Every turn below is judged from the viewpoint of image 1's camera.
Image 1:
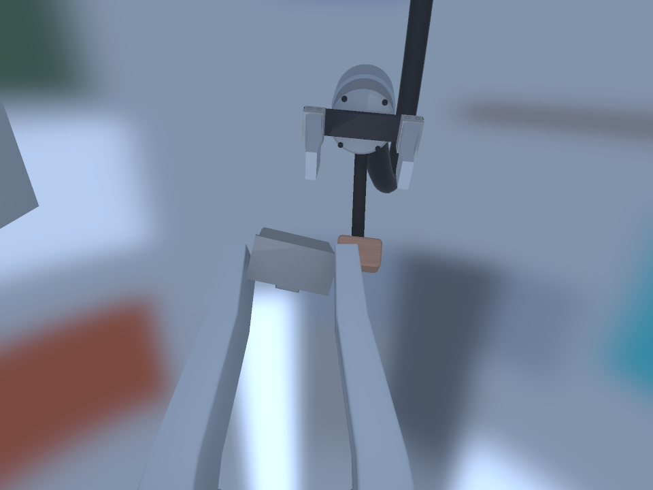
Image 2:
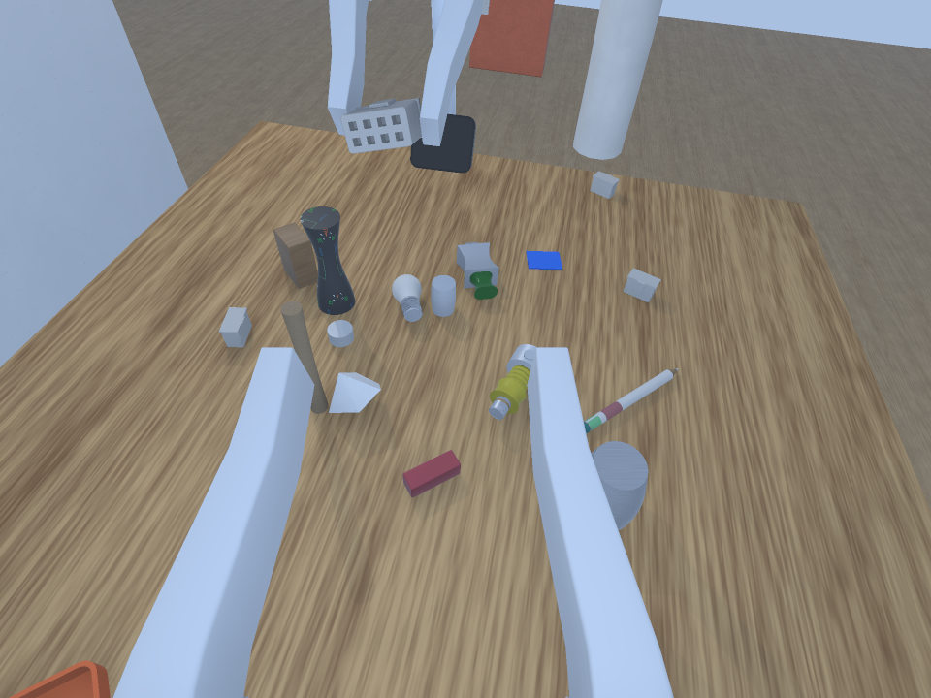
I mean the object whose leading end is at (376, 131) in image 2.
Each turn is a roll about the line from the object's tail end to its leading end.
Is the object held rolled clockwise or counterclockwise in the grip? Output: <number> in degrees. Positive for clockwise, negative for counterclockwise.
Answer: 15

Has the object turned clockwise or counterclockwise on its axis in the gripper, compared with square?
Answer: Clockwise
